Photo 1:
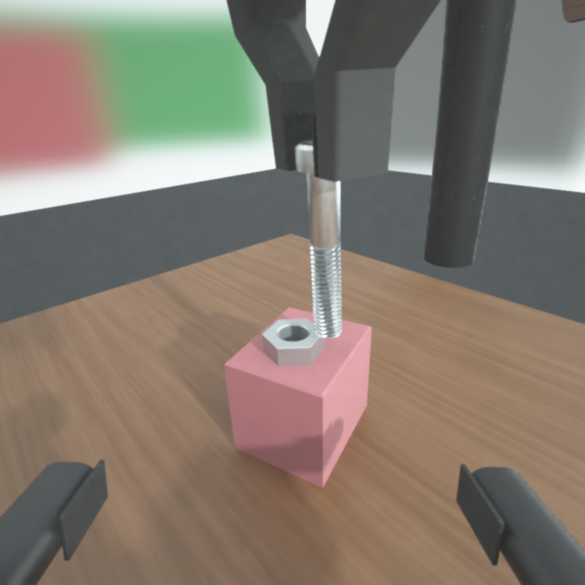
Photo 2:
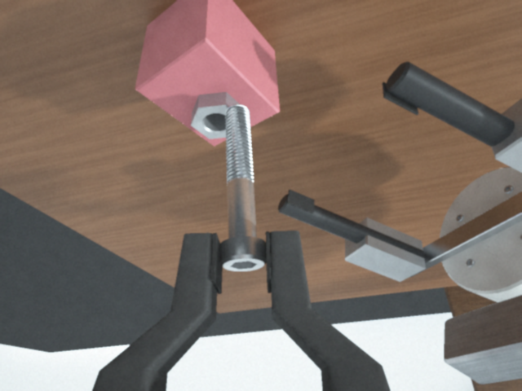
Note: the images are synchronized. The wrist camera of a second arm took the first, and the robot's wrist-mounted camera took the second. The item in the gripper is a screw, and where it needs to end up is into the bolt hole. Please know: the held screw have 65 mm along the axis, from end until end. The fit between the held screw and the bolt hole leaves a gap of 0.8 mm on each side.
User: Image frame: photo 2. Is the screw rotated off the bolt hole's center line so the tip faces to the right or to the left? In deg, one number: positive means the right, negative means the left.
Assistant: -1.6

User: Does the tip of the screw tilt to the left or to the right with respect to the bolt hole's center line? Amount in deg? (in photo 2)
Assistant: 1.6° left

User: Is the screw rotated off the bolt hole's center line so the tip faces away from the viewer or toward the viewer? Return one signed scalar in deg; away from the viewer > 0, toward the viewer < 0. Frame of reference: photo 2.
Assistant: -2.8

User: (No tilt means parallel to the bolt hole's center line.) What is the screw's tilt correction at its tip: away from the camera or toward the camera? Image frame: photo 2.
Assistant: The tip needs 2.8° away from the camera.

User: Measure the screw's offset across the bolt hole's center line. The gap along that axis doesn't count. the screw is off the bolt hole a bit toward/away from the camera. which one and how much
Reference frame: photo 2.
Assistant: toward, 10.3 mm

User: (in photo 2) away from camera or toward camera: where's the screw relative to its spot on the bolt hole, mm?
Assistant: toward camera, 10.3 mm

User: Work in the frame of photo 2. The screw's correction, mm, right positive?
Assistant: -8.4 mm
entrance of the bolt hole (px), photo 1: [293, 332]
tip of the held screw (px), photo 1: [328, 331]
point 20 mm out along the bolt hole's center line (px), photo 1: [291, 283]
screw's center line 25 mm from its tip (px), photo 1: [326, 268]
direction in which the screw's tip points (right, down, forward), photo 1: [0.07, 0.88, 0.47]
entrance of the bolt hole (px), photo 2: [217, 123]
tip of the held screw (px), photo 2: [237, 111]
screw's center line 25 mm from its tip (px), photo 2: [239, 163]
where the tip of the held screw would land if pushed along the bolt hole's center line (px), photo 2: [237, 107]
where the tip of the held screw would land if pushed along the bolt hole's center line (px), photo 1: [327, 337]

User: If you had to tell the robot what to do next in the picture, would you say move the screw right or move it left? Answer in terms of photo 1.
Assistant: I'd say move it left.

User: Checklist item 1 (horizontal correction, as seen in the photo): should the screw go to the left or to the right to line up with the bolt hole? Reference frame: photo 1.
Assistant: Left
